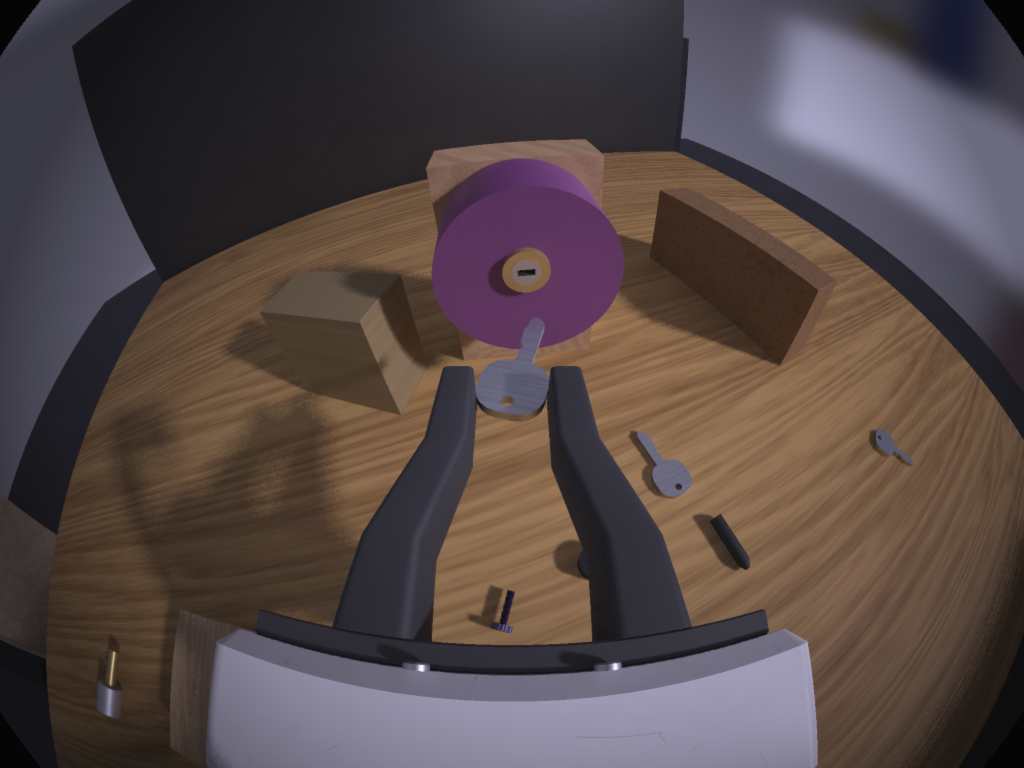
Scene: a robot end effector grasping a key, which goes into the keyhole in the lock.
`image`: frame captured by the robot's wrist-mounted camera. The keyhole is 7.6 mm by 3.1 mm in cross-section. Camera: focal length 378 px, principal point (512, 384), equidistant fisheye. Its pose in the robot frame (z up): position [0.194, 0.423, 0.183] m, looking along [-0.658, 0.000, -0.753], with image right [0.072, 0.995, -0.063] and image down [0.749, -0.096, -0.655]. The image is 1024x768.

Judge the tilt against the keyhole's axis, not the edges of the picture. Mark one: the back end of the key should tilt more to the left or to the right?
right
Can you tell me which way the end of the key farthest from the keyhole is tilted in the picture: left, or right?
Left
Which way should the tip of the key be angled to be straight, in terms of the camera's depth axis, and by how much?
Toward the camera, 4°
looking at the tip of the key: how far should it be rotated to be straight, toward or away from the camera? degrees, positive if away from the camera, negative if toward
-4°
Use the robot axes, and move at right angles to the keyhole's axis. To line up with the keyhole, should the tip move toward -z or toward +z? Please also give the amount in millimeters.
+z, 1.8 mm
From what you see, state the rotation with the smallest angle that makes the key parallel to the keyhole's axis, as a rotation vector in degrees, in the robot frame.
[0, 2, 19]
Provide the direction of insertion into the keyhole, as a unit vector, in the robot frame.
[-1.00, 0.00, 0.00]
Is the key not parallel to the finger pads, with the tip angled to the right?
Yes
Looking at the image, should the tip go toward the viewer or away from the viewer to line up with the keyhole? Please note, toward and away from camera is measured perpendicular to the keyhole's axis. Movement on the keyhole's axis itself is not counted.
Toward
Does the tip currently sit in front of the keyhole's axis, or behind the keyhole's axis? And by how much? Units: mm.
Behind, 1.9 mm
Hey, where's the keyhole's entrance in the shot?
(526, 272)
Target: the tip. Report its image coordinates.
(537, 320)
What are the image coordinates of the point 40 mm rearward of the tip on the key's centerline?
(508, 401)
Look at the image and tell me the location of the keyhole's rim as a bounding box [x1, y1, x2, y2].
[517, 268, 535, 276]
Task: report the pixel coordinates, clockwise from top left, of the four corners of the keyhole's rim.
(517, 270), (535, 268), (535, 274), (517, 276)
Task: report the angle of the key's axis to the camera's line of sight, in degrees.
40°
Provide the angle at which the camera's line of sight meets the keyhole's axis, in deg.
32°
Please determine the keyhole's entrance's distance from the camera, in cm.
16.3 cm
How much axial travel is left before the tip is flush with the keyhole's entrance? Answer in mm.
30.3 mm
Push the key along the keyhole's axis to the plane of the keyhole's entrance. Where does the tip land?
(528, 276)
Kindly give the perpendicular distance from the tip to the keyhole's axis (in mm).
1.9 mm
